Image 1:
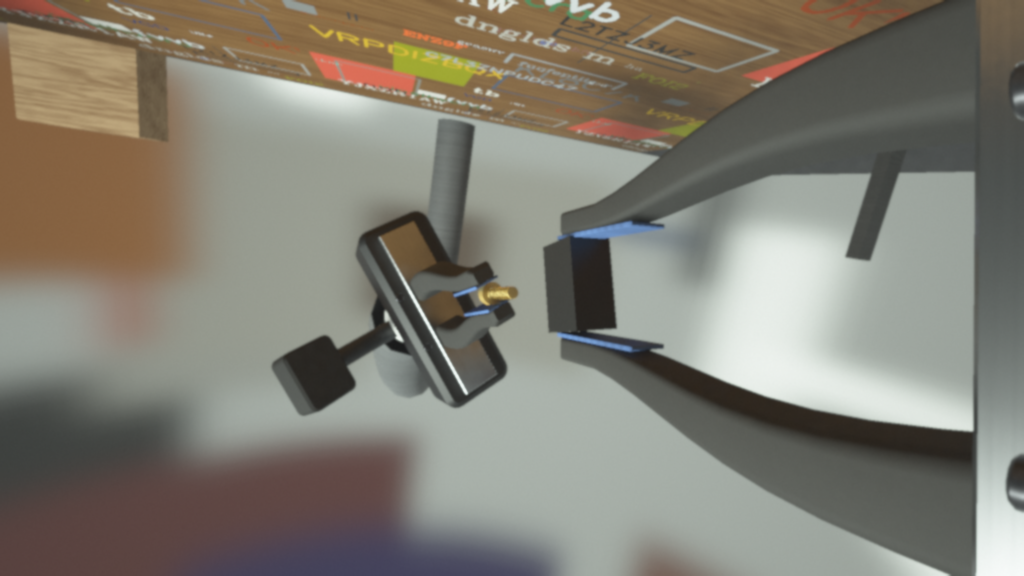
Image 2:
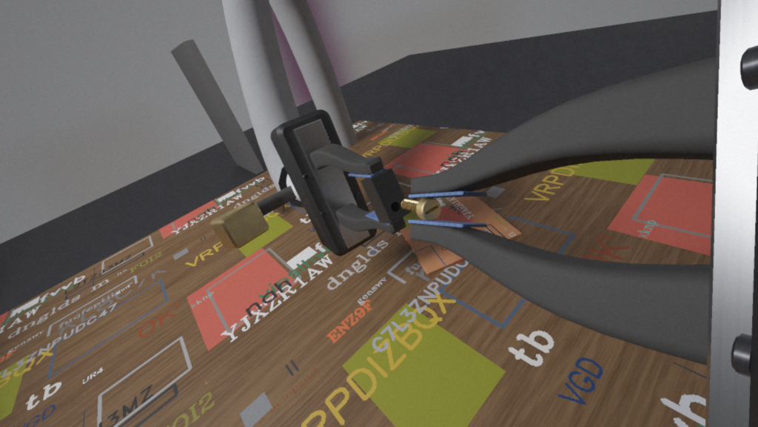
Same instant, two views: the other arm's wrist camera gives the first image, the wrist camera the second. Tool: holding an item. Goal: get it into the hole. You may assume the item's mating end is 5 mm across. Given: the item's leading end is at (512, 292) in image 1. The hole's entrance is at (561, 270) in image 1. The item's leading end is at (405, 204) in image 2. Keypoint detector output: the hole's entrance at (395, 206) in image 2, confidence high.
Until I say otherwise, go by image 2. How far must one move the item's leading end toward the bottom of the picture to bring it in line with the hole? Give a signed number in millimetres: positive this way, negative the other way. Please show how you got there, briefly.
Tip at (405, 204), hole at (395, 206)
Gap along the axis ≈ 25.2 mm
Pushed straight in, it lands at (383, 204)
Its miss has a component of 2.5 px toward the top of the picture
Scale that way ≈ 1.81 px/mm
Offset = 2.5 / 1.81 = 1.4 mm
Answer: 1.4
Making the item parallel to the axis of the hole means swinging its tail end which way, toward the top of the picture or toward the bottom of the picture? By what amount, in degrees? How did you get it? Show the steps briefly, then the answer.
Tip at (405, 204)
20 mm back along its center line: (428, 209)
If it were straight, that would be at (428, 203)
The difference has a component of 5.6 px toward the bottom of the picture
At about 2.43 px/mm, that's 5.6 / 2.43 = 2.3 mm
Its tail end leans asin(2.3 / 20) = 7° that way, so its tip points toward the top of the picture
Answer: up, 7 deg
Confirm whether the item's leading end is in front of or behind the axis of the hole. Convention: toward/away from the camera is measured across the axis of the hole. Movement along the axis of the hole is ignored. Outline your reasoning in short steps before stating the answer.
Image 2: tip at (405, 204), hole at (395, 206)
Image 1: tip at (512, 292), hole at (561, 270)
Let g be the gap along the axis, d the offset away from image 2's camera, and s the offset downward in image 2
s ≈ -1.4 mm
In image 2 it looks 4.8 mm out along the axis: 0.45 g + 0.89 d + 0.01 s = 4.8
In image 1 it looks 19.6 mm out along the axis: 0.55 g - 0.82 d + 0.15 s = 19.6
Solving: g = 25.1 mm, d = -7.3 mm
Answer: in front
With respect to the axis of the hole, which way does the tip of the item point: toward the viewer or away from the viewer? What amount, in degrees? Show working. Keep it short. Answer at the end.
If it were straight, the item would be seen about 29° from end-on
It's seen about 30° from end-on
Its tail end leans 30 - 29 = 1° away from the viewer, so its tip points toward the viewer
Answer: toward, 1 deg
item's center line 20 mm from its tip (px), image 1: (490, 293)
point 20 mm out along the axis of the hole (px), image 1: (532, 279)
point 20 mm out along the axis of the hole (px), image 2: (413, 206)
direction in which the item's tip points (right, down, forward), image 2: [-0.40, -0.13, 0.90]
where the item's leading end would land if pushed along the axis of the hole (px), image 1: (546, 283)
